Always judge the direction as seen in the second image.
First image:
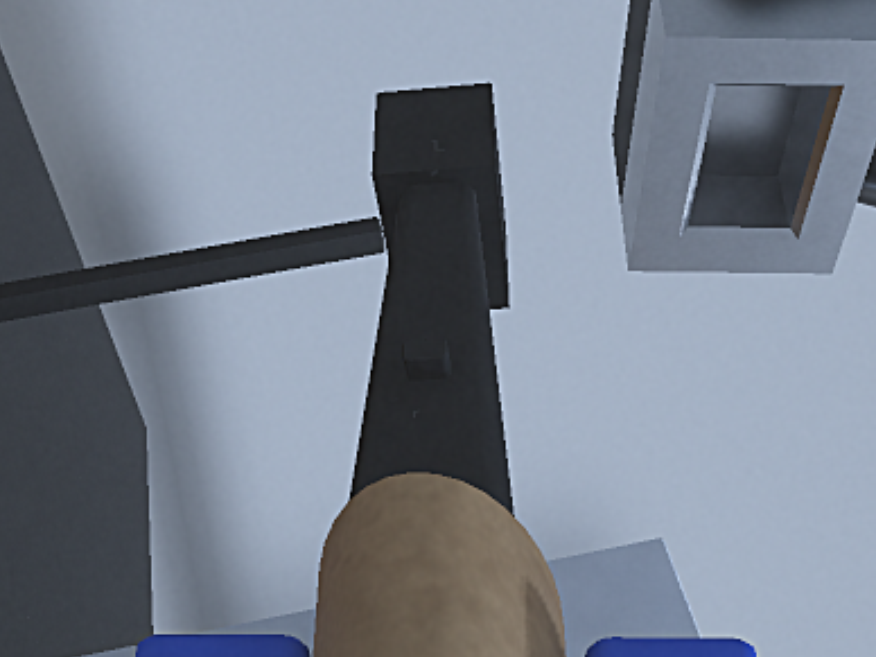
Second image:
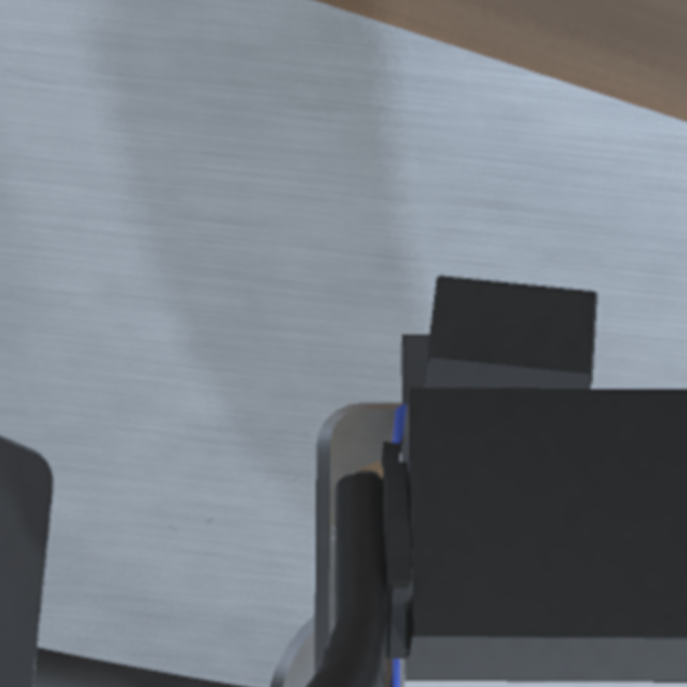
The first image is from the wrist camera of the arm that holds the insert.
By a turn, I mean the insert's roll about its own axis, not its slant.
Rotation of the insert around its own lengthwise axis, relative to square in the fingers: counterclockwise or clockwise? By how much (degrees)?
Clockwise, 7°

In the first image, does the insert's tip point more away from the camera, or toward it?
Away
